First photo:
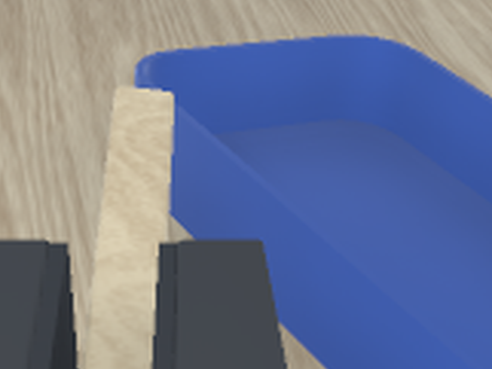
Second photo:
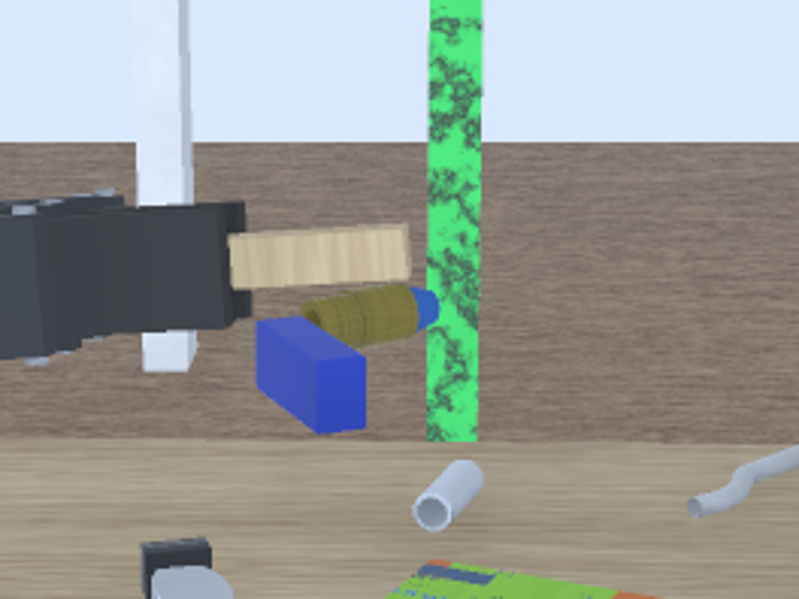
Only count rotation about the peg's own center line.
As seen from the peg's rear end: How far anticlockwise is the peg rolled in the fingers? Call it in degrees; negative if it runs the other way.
-7
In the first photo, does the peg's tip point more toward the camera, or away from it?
Away
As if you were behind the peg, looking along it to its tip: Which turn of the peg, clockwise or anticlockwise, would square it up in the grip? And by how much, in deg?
7 deg anticlockwise
